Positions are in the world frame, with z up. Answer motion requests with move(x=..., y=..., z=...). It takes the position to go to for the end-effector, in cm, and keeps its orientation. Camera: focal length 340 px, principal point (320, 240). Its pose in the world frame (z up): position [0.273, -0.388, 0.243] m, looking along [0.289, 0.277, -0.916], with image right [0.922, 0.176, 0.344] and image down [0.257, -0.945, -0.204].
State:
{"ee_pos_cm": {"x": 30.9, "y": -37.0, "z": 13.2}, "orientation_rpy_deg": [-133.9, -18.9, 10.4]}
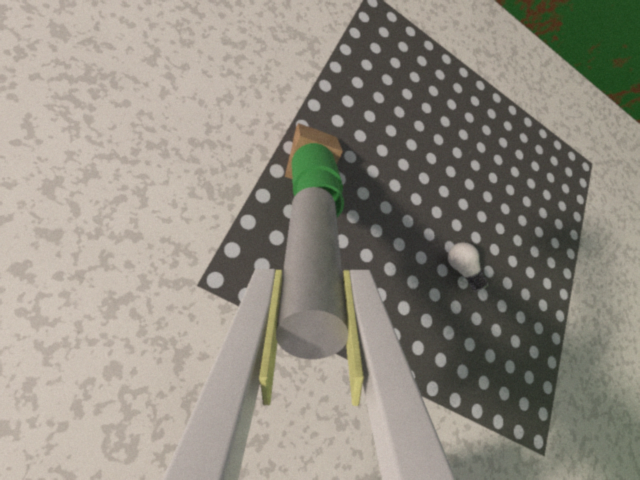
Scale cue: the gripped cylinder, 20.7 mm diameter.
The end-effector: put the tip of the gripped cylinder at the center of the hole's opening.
move(x=31.5, y=-36.4, z=12.3)
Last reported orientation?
[-133.9, -18.9, 10.4]
